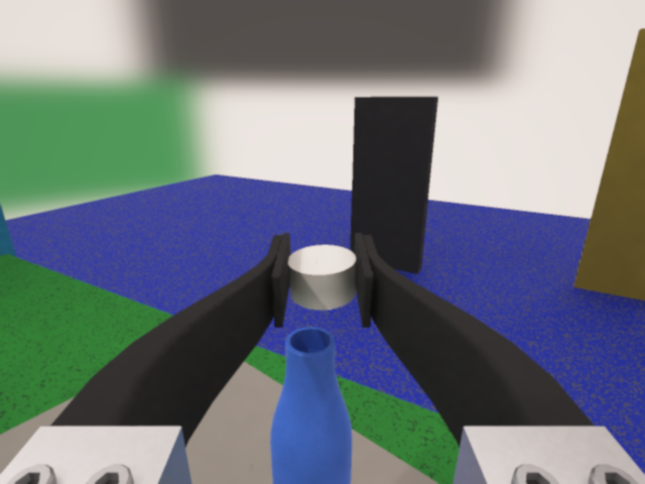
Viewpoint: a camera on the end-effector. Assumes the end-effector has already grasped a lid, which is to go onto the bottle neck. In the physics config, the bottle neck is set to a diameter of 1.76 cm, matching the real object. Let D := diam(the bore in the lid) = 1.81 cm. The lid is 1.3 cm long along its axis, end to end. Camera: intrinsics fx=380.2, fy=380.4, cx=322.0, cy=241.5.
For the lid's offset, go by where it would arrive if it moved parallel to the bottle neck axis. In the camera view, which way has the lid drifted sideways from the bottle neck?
To the right
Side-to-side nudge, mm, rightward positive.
-4.6 mm
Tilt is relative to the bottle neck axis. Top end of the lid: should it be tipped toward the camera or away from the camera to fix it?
away
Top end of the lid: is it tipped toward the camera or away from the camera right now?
toward
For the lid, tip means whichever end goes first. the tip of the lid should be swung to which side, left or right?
left
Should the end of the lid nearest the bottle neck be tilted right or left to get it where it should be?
left
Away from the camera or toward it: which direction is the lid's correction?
Toward the camera.
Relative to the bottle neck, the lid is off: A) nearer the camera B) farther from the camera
B
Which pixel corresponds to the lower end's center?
[323, 292]
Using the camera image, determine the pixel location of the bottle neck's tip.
[310, 340]
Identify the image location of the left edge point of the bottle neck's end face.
[285, 340]
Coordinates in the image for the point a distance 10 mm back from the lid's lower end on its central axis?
[322, 266]
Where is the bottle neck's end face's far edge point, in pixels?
[310, 326]
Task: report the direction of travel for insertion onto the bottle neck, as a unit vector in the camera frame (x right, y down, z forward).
[0.00, 0.94, 0.35]
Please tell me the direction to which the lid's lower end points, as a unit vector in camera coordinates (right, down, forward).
[0.04, 0.92, 0.39]
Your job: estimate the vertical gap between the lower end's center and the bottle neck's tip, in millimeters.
18.2 mm
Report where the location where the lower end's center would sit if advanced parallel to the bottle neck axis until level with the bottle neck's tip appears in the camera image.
[323, 337]
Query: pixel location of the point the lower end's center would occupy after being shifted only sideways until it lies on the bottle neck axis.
[309, 294]
